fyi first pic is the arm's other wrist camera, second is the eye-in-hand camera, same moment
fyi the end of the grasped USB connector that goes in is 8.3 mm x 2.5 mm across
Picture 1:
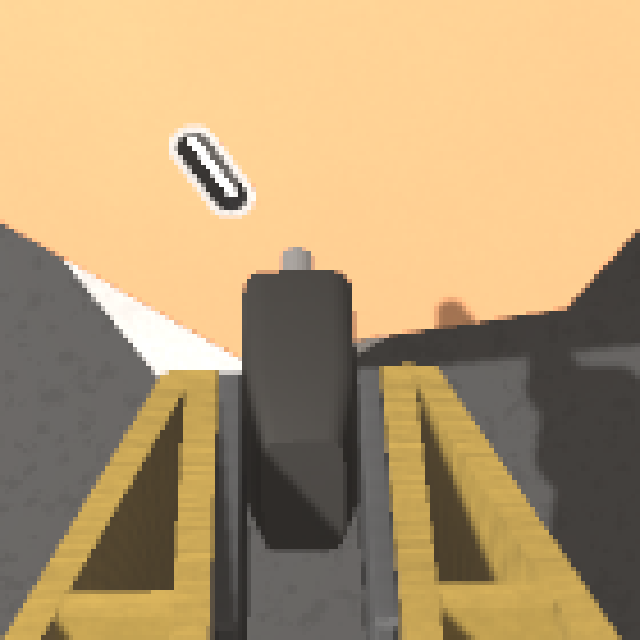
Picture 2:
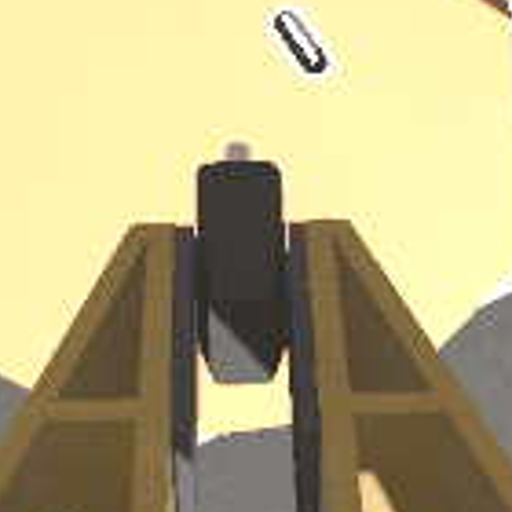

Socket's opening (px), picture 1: (212, 172)
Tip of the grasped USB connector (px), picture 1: (297, 290)
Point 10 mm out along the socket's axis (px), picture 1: (210, 231)
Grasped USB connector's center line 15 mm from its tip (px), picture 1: (300, 401)
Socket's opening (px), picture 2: (300, 43)
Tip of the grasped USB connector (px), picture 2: (238, 176)
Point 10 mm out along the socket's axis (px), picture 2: (305, 89)
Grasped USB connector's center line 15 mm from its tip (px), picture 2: (240, 265)
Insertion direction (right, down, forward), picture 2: [0.00, -0.55, 0.83]
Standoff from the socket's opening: 22.9 mm
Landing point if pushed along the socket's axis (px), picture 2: (235, 61)
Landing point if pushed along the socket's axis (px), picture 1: (293, 148)
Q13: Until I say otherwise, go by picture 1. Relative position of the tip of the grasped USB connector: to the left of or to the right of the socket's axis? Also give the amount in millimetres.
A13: Right, 7.0 mm
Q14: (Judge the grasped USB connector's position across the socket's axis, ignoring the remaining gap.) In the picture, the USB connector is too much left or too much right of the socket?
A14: Too much right
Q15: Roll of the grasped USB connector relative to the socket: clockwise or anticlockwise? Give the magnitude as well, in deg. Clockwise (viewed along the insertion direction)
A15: Clockwise, 31°
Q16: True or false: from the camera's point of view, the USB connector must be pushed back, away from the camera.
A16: True
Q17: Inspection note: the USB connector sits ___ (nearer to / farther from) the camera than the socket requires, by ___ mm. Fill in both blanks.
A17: Nearer to, 2.4 mm
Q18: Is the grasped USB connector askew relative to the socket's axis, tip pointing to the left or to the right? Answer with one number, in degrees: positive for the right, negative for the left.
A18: 0
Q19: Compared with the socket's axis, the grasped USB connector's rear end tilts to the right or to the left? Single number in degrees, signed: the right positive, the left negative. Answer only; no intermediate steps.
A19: 0
